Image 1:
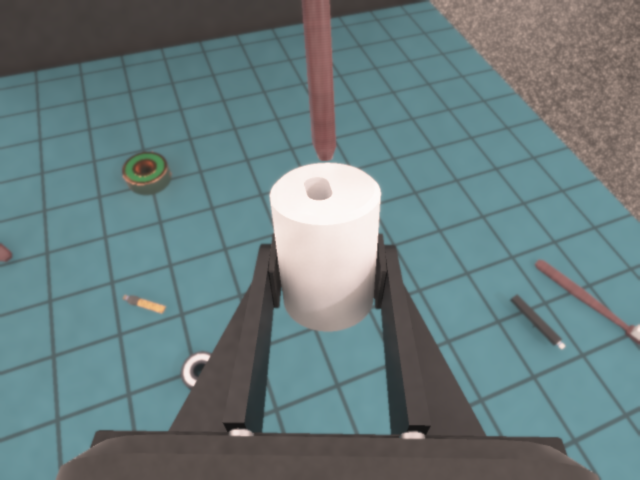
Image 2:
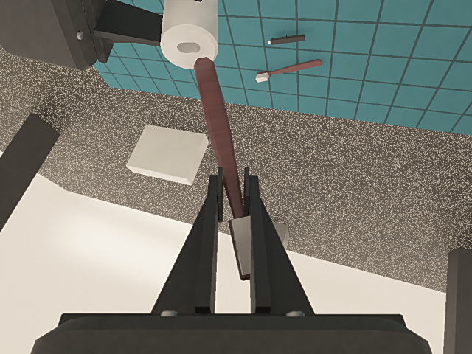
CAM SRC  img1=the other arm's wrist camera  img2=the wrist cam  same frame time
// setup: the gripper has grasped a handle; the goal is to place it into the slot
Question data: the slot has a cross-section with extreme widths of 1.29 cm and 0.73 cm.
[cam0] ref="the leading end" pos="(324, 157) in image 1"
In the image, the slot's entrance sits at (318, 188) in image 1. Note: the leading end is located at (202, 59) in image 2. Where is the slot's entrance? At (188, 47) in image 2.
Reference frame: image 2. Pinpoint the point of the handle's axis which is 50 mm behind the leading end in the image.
(220, 135)

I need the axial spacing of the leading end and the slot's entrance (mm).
5.6 mm

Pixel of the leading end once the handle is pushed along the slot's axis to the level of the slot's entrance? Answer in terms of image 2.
(202, 52)

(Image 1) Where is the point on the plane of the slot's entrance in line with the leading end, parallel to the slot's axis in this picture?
(325, 174)

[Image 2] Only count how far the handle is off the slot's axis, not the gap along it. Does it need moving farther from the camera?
No.

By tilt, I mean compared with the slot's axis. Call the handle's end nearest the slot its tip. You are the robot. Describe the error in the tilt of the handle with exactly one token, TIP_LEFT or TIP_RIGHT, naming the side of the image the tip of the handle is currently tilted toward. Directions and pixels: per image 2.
TIP_LEFT

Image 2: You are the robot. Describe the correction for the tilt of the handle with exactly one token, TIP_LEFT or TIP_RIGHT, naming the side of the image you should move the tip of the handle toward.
TIP_RIGHT
